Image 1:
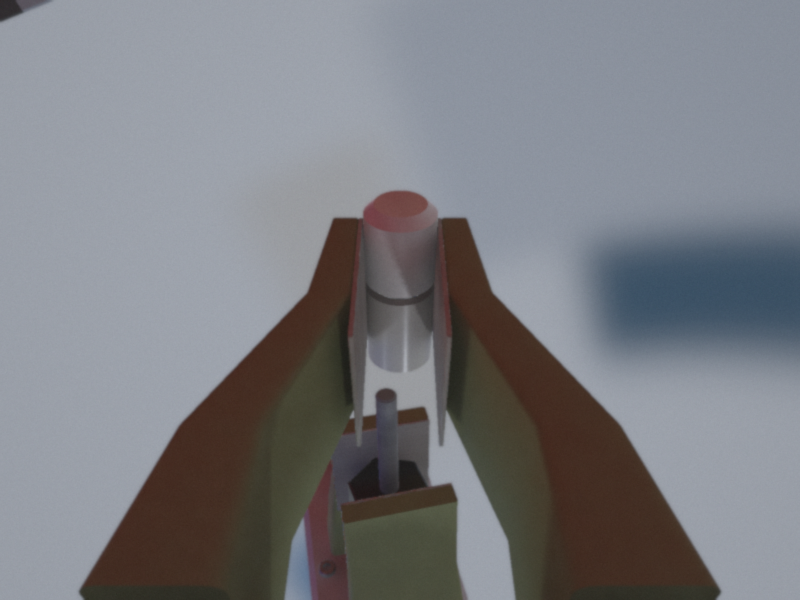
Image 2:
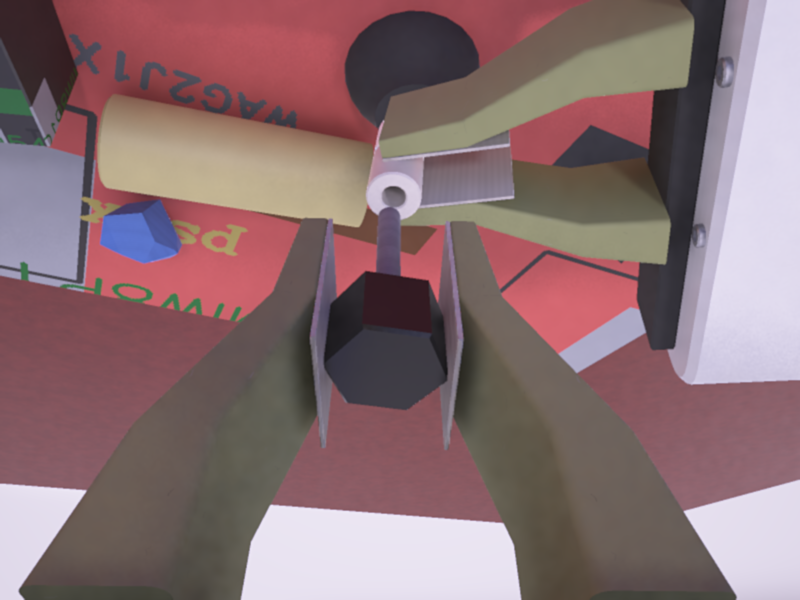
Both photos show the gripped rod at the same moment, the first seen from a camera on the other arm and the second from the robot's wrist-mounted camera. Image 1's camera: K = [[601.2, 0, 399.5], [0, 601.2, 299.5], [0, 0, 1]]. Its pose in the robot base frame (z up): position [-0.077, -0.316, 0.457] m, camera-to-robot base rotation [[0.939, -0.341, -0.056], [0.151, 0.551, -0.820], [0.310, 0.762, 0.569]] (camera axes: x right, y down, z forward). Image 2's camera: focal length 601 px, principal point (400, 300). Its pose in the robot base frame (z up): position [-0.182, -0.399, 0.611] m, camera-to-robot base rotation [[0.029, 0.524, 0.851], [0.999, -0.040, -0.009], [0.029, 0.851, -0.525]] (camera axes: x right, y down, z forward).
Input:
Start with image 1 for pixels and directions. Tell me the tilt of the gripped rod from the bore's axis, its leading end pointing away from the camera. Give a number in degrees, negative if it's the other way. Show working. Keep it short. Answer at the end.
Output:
Leading end at (386, 394)
30 mm back along its center line: (389, 492)
If it were straight, that would be at (387, 485)
The difference has a component of 7.2 px towards the camera
At about 3.87 px/mm, that's 7.2 / 3.87 = 1.9 mm
Its back end leans asin(1.9 / 30) = 4° that way, so its leading end points away from the camera
So: 4
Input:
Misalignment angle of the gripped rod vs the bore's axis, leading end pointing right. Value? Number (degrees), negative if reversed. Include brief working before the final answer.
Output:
Leading end at (386, 394)
30 mm back along its center line: (389, 492)
If it were straight, that would be at (387, 485)
The difference has a component of 2.4 px right
At about 4.46 px/mm, that's 2.4 / 4.46 = 0.5 mm
Its back end leans asin(0.5 / 30) = 1° that way, so its leading end points left
So: -1
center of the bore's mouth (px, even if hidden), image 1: (399, 351)
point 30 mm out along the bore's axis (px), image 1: (398, 453)
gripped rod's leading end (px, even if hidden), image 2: (389, 215)
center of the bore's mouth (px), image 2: (393, 197)
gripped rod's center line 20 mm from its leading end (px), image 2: (388, 281)
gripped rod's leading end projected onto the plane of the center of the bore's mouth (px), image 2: (393, 186)
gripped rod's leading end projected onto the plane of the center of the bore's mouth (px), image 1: (385, 353)
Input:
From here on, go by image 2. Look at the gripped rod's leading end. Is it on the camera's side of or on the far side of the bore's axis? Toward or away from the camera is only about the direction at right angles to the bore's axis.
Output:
camera's side
